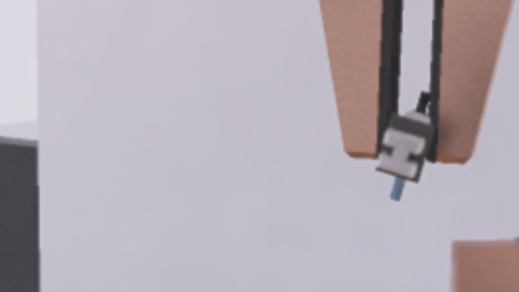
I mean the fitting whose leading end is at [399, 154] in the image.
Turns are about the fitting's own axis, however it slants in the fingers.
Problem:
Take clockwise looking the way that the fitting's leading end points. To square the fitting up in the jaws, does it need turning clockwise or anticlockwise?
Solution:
Clockwise
